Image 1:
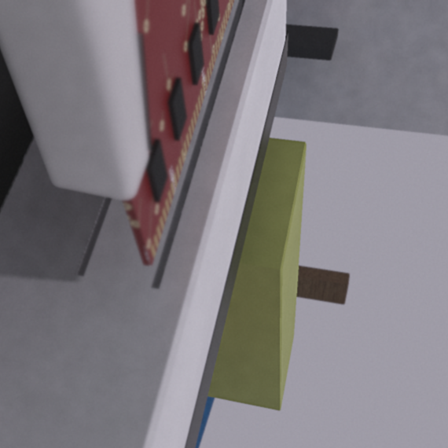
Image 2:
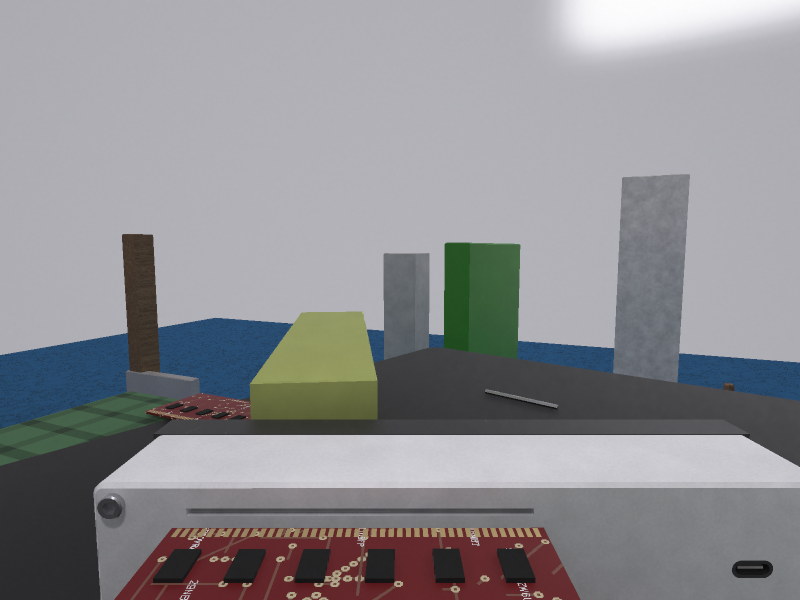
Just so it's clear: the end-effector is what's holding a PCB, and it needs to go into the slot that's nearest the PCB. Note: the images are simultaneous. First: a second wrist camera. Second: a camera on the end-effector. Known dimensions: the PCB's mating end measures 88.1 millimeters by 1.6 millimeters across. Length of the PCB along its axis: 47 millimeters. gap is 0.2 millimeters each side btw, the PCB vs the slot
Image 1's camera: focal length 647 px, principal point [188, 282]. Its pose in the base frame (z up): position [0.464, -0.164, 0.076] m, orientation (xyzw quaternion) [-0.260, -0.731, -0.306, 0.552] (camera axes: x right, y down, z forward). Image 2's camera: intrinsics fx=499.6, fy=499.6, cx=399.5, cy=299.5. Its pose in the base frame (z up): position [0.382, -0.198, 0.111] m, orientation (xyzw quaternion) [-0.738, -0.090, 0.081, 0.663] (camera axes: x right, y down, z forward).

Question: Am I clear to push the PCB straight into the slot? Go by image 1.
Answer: Yes. It's lined up and straight, so push it straight in.
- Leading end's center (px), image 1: [203, 89]
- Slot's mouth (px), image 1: [206, 117]
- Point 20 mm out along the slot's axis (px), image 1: [198, 45]
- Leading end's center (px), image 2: [358, 530]
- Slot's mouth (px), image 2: [360, 512]
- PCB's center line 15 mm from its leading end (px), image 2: [352, 571]
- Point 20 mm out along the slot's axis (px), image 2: [352, 561]
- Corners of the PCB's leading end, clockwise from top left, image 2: [181, 527], [534, 527], [534, 533], [181, 533]
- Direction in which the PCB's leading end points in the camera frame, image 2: [0.00, -0.11, 0.99]
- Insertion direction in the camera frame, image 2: [0.00, -0.11, 0.99]
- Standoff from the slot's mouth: 8.4 mm
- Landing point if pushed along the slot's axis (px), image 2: [360, 511]
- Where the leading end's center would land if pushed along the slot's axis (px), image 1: [206, 117]
